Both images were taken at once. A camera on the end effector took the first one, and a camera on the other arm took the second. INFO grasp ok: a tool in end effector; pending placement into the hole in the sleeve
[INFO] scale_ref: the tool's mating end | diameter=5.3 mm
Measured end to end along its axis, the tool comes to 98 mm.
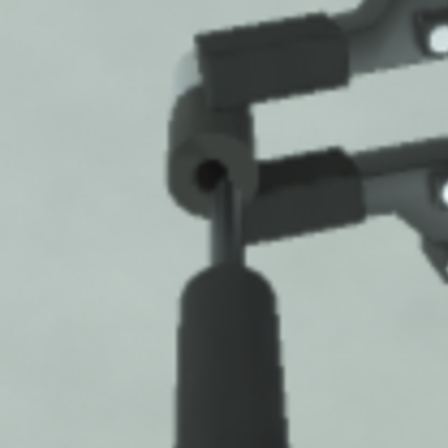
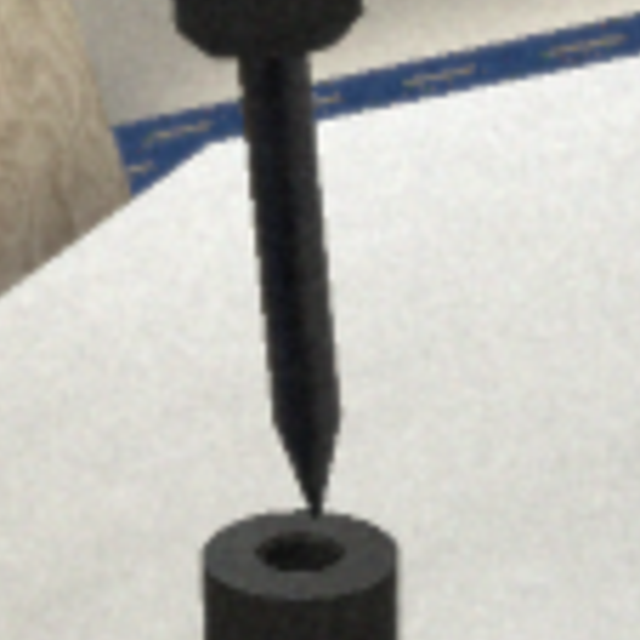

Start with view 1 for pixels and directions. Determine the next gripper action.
Tilt the tool's rear end 5 deg closer to the camera, pivoting on its tip. Move the tool 0.002 m left and 0.002 m farther from the camera. Then guide it straight in.

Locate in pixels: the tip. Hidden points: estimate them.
(225, 177)

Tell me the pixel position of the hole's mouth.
(212, 176)

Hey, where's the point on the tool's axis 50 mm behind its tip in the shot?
(229, 354)

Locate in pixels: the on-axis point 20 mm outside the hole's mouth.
(212, 226)

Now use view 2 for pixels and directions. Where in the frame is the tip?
(316, 516)

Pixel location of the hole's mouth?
(300, 552)

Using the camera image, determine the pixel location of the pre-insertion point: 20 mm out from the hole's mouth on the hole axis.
(300, 309)

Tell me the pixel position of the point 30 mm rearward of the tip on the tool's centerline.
(280, 135)

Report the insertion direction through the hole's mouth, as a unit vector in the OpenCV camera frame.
[-0.01, 0.97, 0.24]

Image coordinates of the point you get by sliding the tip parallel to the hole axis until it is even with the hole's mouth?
(316, 565)

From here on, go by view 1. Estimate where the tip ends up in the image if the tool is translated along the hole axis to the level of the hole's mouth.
(224, 167)
